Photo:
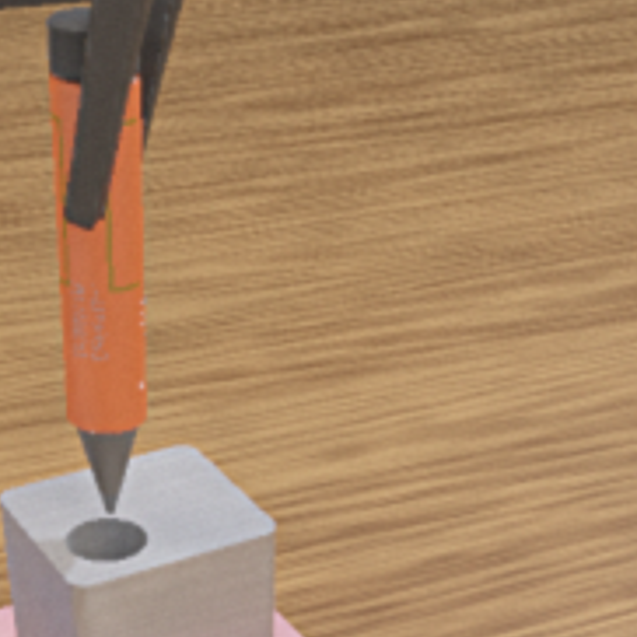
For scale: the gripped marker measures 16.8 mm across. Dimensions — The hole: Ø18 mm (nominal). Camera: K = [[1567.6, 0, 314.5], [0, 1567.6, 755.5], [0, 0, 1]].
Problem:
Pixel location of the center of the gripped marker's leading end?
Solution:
(110, 513)
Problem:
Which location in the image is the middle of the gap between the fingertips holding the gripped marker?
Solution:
(102, 194)
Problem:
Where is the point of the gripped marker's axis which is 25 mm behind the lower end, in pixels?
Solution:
(106, 406)
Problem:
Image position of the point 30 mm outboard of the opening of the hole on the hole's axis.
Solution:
(98, 415)
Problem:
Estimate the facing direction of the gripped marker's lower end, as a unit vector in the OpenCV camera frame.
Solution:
[-0.04, 0.80, 0.59]
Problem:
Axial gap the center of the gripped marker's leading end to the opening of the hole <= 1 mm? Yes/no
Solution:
No
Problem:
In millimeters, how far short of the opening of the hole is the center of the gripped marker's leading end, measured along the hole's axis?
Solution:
3 mm
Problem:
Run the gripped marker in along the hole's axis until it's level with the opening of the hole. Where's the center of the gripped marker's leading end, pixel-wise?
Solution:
(111, 526)
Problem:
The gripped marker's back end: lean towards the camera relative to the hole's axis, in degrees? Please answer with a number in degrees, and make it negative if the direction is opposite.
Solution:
-3
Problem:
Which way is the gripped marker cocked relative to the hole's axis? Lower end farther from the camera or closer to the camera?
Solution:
Closer
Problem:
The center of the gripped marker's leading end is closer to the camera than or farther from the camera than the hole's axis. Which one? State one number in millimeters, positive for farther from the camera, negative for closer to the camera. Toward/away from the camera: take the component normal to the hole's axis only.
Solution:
5
